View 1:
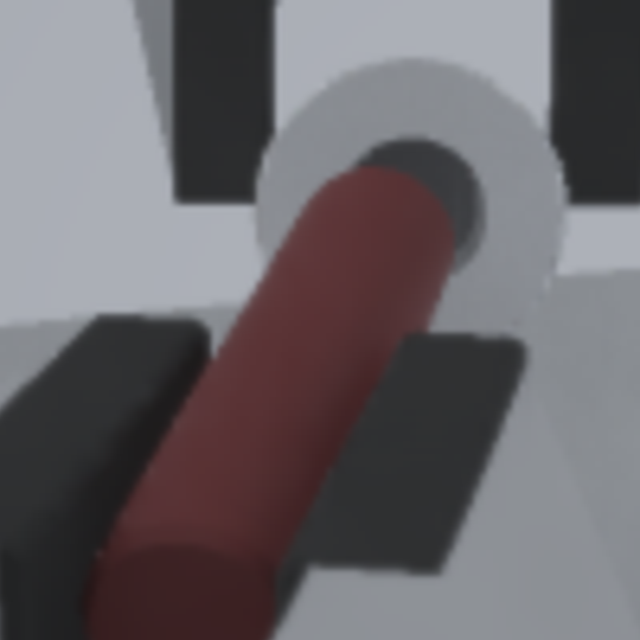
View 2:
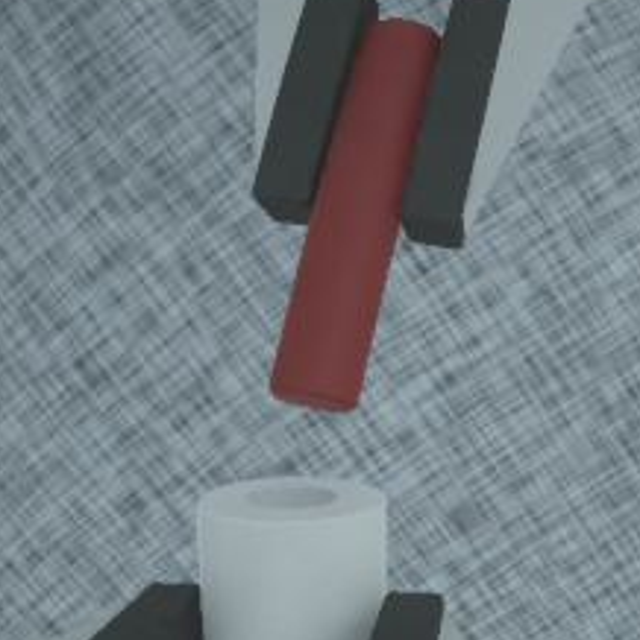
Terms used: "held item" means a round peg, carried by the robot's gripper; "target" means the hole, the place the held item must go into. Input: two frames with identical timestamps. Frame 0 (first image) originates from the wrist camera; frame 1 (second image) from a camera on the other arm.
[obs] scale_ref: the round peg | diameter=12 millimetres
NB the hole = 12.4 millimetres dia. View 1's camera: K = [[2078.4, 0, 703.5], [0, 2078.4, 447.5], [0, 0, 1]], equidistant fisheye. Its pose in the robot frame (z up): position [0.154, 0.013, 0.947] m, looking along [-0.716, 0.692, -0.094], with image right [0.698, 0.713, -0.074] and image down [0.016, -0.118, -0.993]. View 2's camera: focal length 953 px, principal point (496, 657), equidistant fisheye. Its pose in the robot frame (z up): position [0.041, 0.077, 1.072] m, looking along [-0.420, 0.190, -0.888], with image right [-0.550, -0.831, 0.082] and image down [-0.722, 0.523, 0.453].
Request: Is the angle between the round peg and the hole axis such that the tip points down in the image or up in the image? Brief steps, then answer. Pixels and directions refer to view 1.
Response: Tip at (377, 240)
50 mm back along its center line: (216, 575)
If it were straight, that would be at (359, 284)
The difference has a component of 296.5 px down in the image
At about 19.27 px/mm, that's 296.5 / 19.27 = 15.4 mm
Its back end leans asin(15.4 / 50) = 18° that way, so its tip points up in the image
=> up
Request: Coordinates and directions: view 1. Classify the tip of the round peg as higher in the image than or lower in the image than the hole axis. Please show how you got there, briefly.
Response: Tip at (377, 240), hole at (410, 213)
Gap along the axis ≈ 12.3 mm
Pushed straight in, it lands at (380, 233)
Its miss has a component of 19.1 px down in the image
Scale that way ≈ 12.46 px/mm
Offset = 19.1 / 12.46 = 1.5 mm
=> lower
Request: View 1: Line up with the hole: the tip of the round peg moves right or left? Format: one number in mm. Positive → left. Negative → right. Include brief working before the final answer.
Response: Tip at (377, 240), hole at (410, 213)
Gap along the axis ≈ 12.3 mm
Pushed straight in, it lands at (380, 233)
Its miss has a component of 30.4 px left
Scale that way ≈ 12.45 px/mm
Offset = 30.4 / 12.45 = 2.4 mm
=> -2.4
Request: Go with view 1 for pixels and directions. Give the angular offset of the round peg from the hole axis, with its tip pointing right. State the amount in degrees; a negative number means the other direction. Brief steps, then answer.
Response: Tip at (377, 240)
50 mm back along its center line: (216, 575)
If it were straight, that would be at (359, 284)
The difference has a component of 154.5 px left
At about 19.27 px/mm, that's 154.5 / 19.27 = 8.0 mm
Its back end leans asin(8.0 / 50) = 9° that way, so its tip points right
=> 9
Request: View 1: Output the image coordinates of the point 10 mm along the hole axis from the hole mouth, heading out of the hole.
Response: (409, 218)
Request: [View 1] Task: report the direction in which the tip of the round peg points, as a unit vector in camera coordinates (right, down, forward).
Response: [0.03, -0.44, 0.90]
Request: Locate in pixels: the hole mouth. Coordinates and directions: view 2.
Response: (291, 496)
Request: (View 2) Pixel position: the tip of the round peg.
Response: (311, 403)
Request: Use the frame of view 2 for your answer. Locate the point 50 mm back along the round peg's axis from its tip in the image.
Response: (396, 70)
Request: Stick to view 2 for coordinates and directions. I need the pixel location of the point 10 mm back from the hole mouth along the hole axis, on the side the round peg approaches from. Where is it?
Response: (290, 422)
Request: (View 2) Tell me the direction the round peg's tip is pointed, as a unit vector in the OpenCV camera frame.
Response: [-0.20, 0.98, 0.08]
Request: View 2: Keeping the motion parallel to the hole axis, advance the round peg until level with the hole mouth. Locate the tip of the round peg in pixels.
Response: (311, 494)
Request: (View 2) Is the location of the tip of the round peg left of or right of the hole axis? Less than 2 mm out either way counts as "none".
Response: right
